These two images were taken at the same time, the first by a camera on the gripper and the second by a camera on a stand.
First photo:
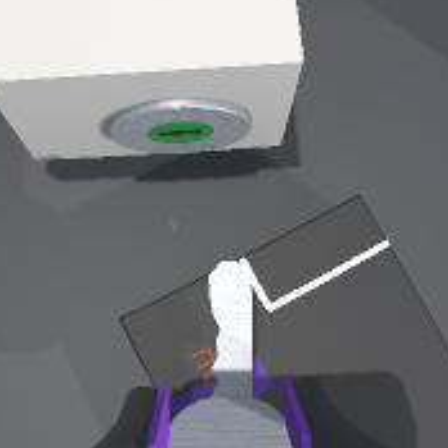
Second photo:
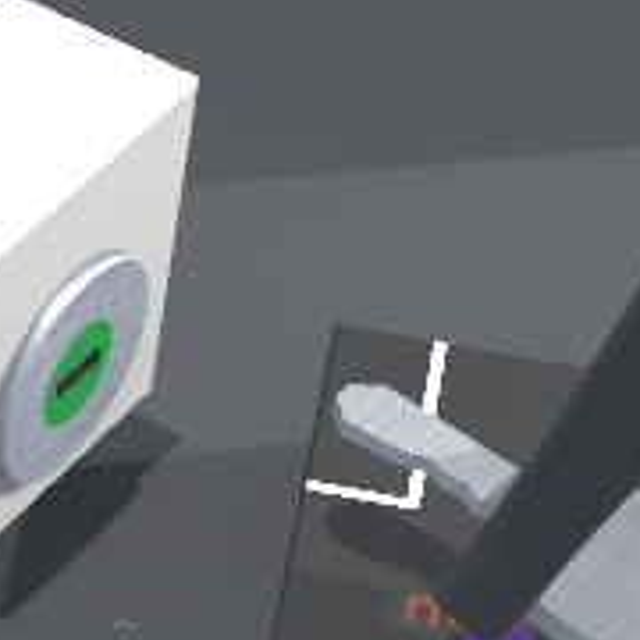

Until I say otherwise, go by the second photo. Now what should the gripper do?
Swing the held piece's rear end 6° toward the top of the picture, pivoting on its leading end. Move the held piece 11.5 mm toward the bottom of the picture. Then slide it straight in.

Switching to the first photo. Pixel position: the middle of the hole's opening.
(180, 132)

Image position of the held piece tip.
(228, 261)

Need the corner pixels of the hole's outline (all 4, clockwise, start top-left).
(158, 131), (202, 129), (202, 133), (159, 136)

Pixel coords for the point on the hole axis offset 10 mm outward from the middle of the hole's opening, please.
(182, 176)

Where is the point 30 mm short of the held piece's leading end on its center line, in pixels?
(229, 412)

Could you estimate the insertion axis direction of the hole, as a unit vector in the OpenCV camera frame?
[-0.06, -0.92, 0.38]

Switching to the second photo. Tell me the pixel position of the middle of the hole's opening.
(78, 372)

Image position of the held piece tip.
(340, 397)

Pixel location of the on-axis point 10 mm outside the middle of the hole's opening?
(148, 408)

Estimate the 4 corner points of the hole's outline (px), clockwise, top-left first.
(57, 383), (101, 343), (98, 362), (55, 402)

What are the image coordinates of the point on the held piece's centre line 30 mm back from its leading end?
(559, 535)

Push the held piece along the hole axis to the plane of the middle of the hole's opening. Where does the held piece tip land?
(122, 289)

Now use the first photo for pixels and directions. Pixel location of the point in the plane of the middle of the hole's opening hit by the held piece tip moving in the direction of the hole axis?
(218, 117)
